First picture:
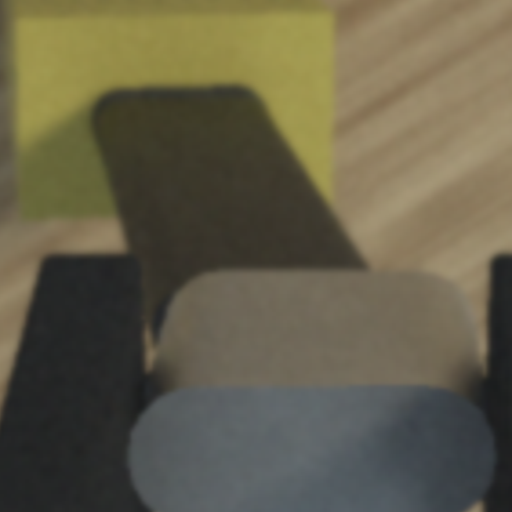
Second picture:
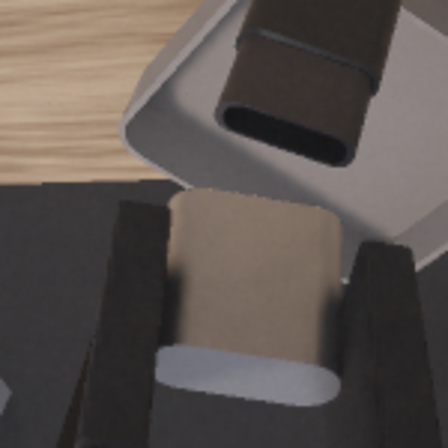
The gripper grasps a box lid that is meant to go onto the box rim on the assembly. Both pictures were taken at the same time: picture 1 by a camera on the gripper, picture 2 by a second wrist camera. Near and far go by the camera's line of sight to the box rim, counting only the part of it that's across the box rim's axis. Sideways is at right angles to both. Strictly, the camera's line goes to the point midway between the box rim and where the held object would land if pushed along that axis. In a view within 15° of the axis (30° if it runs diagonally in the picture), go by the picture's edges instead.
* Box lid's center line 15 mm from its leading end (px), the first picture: [316, 405]
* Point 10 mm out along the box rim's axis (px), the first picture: [320, 426]
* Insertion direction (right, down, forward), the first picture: [-0.22, -0.23, 0.95]
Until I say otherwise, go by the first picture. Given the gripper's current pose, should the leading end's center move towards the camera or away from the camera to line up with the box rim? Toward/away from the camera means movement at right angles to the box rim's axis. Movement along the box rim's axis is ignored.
Away
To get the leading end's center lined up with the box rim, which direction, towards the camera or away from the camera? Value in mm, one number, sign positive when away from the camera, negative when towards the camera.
6.9
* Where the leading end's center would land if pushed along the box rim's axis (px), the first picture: [301, 293]
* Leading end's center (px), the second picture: [255, 218]
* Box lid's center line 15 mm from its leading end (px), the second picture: [248, 313]
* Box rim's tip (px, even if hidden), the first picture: [300, 381]
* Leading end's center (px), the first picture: [321, 330]
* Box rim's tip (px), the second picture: [284, 134]
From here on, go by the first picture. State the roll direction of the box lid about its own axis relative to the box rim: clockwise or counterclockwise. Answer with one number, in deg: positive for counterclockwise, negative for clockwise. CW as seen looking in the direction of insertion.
1
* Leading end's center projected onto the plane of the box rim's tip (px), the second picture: [272, 168]
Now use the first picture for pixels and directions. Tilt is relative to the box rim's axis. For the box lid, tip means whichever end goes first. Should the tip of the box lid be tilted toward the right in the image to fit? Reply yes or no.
no
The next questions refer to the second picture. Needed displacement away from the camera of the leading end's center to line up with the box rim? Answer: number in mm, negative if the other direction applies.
-7.7
